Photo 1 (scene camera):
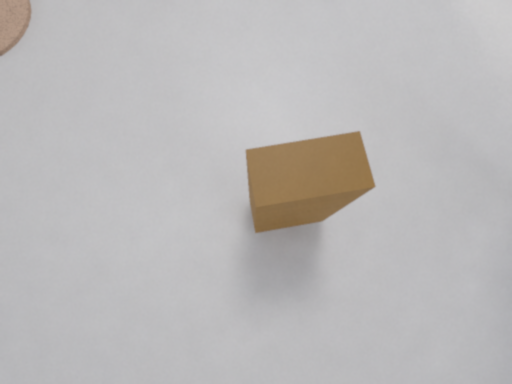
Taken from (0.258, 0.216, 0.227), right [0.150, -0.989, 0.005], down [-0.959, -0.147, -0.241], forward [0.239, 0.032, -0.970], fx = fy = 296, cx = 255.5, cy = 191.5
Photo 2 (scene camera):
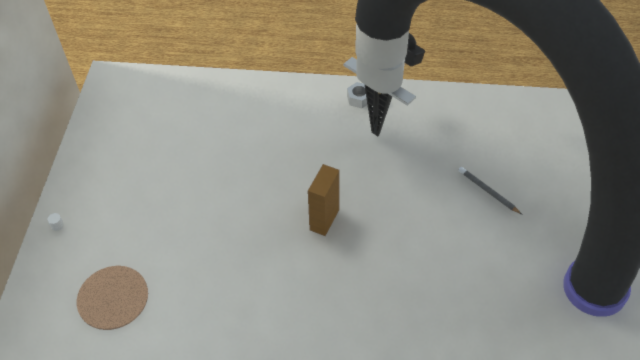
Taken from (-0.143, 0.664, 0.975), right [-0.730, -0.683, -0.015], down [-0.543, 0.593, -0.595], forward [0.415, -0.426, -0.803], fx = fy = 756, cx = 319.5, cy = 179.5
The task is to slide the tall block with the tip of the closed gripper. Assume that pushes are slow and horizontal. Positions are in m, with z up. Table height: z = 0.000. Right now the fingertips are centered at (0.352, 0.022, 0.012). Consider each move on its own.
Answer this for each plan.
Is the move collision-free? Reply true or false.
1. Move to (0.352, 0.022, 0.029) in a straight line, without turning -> true
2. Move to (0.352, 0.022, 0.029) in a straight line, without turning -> true
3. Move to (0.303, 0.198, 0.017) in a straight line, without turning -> false
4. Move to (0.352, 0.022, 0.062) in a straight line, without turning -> true
